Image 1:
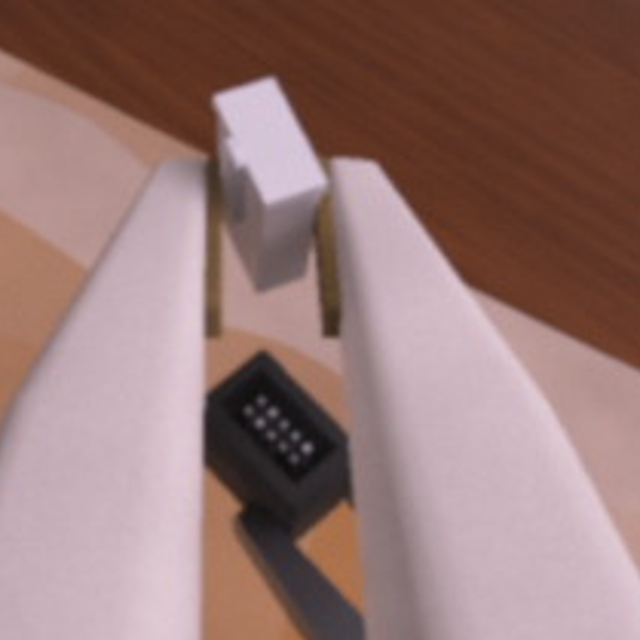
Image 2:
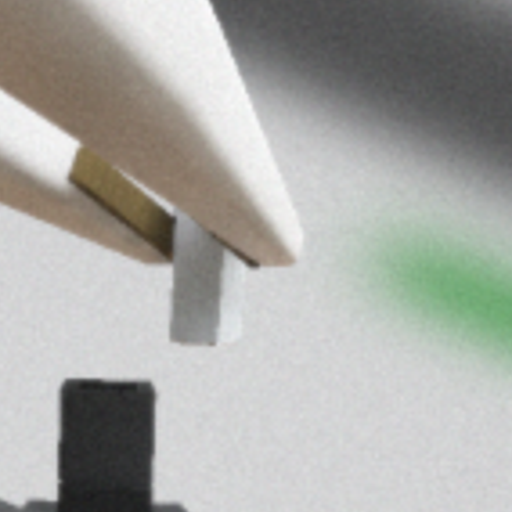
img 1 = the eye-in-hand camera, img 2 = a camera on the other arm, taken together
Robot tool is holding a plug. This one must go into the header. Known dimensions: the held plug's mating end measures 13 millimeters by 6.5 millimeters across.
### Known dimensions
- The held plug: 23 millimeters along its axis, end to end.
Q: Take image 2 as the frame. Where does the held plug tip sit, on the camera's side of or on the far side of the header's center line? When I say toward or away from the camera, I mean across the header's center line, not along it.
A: Far side
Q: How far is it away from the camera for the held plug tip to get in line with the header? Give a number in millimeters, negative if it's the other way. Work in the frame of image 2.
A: -18.4
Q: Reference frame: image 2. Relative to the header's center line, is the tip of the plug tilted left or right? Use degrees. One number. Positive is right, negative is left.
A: -1.3
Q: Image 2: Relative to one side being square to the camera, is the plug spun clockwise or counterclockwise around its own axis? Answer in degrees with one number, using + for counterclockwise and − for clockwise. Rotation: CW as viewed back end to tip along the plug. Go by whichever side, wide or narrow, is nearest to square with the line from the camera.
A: -14.3
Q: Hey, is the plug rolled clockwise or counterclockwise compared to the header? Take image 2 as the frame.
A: Clockwise
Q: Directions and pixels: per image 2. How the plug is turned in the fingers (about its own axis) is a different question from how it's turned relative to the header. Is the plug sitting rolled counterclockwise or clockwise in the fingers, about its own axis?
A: Counterclockwise
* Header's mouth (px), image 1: (278, 425)
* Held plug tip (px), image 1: (260, 243)
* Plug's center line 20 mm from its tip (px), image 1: (268, 154)
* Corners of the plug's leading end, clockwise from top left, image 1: (215, 208), (264, 192), (306, 278), (256, 296)
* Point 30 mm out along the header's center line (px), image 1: (290, 323)
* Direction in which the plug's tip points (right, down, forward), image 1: [-0.05, 0.54, 0.84]
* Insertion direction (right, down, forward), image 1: [-0.03, 0.53, 0.85]
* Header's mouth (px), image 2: (108, 385)
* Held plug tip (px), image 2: (205, 343)
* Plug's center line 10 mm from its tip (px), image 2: (210, 267)
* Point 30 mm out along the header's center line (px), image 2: (115, 126)
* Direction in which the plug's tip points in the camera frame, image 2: [-0.05, 0.99, 0.14]
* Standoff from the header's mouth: 4.6 mm
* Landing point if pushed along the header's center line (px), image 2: (204, 377)
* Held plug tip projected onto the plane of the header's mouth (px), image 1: (259, 259)
